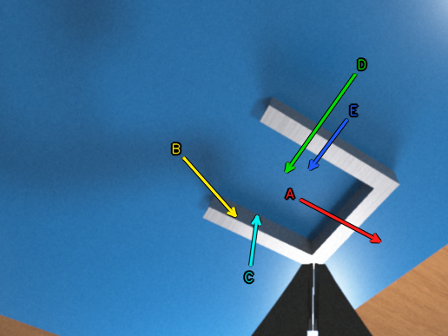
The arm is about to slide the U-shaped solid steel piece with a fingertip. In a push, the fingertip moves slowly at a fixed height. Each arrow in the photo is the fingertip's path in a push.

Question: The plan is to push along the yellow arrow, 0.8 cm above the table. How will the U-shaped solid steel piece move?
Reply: It slides, and turns counterclockwise by about 10° (seen from above).
